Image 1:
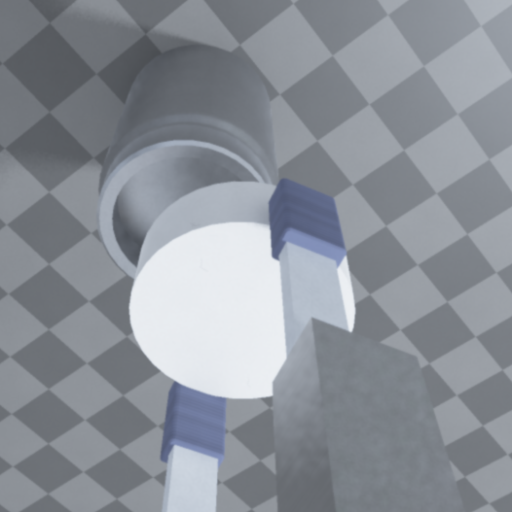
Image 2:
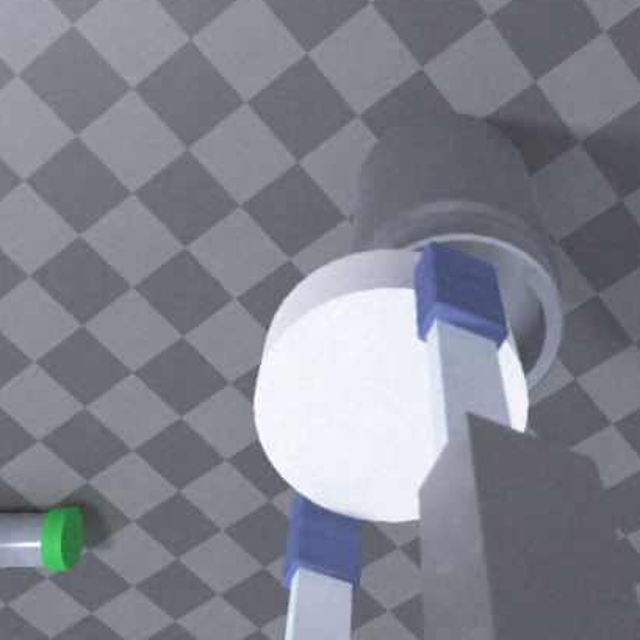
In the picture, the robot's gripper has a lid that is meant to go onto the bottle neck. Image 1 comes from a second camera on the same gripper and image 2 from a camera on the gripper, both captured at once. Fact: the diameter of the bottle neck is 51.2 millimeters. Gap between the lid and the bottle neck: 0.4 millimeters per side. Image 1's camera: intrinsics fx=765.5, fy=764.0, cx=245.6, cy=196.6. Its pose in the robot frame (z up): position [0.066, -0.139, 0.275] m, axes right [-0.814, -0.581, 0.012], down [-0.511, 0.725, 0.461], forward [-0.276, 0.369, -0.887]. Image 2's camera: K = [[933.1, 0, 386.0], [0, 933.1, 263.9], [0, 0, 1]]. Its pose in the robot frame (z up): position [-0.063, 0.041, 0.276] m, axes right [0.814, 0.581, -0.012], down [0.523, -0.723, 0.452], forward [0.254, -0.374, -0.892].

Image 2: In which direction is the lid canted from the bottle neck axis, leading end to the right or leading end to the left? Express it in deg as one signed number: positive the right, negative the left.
-1

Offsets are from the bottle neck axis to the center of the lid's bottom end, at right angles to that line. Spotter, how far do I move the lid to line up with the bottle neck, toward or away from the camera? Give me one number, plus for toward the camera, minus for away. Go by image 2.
-4.4 mm

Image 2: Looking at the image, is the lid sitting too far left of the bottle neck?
Yes

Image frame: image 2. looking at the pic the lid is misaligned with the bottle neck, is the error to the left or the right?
to the left

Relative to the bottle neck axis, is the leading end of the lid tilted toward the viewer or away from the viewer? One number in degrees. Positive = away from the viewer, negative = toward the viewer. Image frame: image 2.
3
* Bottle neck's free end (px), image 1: x=186, y=224
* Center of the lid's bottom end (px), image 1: x=243, y=270
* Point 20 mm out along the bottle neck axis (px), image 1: x=181, y=261
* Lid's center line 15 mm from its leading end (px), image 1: x=242, y=306
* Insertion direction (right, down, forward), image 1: [-0.01, -0.46, 0.89]
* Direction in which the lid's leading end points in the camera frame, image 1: [0.01, -0.51, 0.86]
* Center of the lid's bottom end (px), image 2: x=389, y=363
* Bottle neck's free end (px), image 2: x=457, y=333
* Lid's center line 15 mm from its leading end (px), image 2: x=390, y=400
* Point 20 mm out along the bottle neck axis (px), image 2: x=463, y=380
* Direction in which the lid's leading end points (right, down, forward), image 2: [-0.01, -0.40, 0.91]
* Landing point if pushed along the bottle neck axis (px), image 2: x=390, y=319
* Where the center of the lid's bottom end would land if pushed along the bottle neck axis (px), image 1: x=242, y=234

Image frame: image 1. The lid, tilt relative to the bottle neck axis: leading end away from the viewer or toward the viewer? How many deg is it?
Toward, 3 degrees

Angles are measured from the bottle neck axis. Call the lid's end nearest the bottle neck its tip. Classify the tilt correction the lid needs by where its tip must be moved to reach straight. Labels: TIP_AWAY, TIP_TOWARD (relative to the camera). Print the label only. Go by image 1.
TIP_AWAY
